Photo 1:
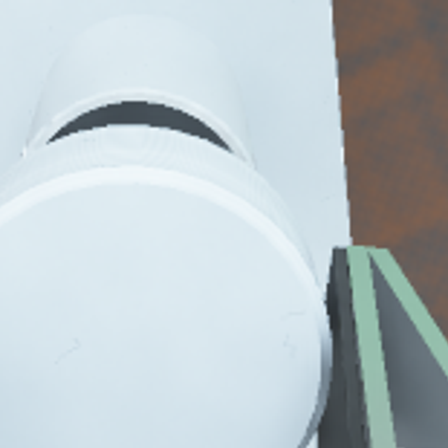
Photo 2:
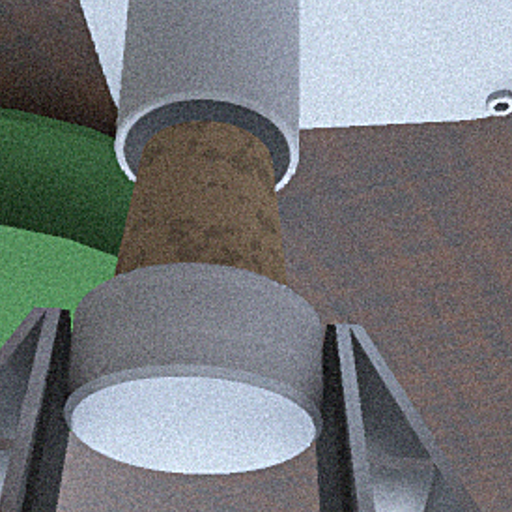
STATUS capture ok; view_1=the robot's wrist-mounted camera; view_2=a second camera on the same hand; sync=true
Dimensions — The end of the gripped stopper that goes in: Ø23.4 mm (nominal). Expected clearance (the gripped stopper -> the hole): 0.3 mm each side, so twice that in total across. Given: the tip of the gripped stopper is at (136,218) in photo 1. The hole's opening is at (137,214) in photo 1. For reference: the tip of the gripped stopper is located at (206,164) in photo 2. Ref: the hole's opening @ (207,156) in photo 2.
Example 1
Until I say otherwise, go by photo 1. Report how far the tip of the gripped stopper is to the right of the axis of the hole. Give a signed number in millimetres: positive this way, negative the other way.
0.0
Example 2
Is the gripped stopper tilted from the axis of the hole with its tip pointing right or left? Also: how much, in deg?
0.0°
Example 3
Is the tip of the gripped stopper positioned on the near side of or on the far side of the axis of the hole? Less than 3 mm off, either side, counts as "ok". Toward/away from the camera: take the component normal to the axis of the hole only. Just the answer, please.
ok
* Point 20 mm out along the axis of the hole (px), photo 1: (134,277)
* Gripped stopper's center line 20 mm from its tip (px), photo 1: (133,281)
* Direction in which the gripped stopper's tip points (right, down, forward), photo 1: [-0.04, -0.39, 0.92]
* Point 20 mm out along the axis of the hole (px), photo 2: (201,277)
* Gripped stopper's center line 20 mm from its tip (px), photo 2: (200,285)
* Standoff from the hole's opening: 1.3 mm
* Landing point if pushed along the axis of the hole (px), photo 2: (207,156)
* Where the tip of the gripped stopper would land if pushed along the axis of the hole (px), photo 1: (137,214)
